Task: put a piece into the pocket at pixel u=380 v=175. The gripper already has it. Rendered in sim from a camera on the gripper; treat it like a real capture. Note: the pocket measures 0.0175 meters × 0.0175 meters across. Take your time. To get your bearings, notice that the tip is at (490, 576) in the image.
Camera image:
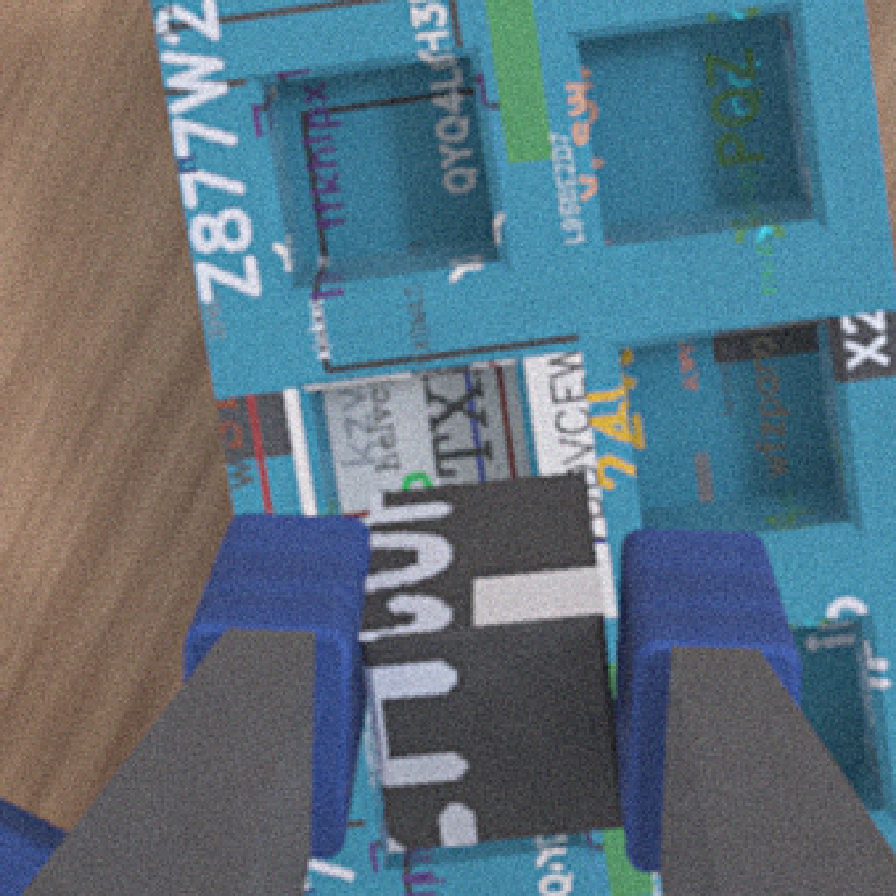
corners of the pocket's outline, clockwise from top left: (259, 85), (470, 56), (499, 264), (291, 291)
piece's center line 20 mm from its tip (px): (494, 712)
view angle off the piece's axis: 25.9 degrees
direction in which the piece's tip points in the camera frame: [0.00, -0.29, 0.96]
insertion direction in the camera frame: [0.03, -0.18, 0.98]
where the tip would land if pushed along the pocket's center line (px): (495, 462)
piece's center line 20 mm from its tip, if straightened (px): (486, 680)
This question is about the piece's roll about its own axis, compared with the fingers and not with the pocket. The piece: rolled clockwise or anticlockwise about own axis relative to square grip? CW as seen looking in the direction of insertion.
anticlockwise
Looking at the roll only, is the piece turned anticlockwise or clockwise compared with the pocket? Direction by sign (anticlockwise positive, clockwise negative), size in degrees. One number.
-1.7
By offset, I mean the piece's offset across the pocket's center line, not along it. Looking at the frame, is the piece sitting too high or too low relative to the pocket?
Too low
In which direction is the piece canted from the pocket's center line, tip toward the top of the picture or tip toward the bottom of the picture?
up
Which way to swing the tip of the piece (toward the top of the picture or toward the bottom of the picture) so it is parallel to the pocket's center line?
down
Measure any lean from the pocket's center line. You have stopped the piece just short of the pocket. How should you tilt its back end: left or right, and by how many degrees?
Left, 1.5°
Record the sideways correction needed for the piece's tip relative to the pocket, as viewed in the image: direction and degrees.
Right, 1.5°
